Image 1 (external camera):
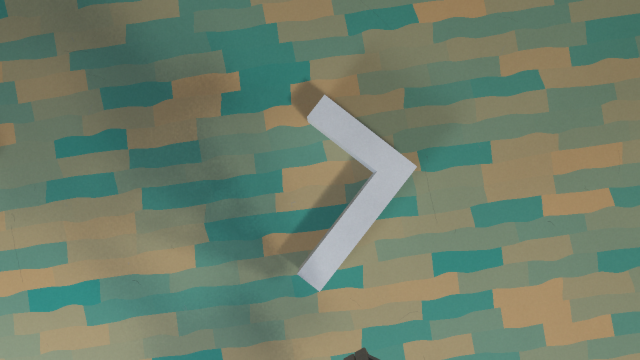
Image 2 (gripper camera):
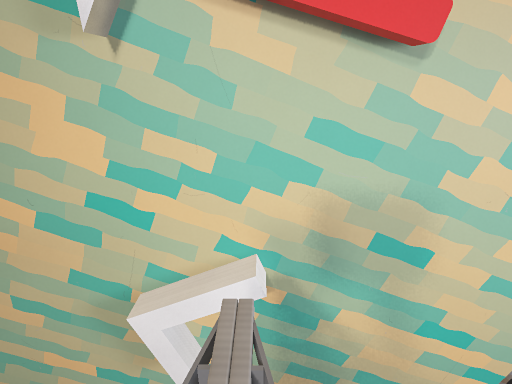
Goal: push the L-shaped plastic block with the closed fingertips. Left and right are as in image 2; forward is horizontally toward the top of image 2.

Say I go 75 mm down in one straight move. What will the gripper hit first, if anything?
Nothing
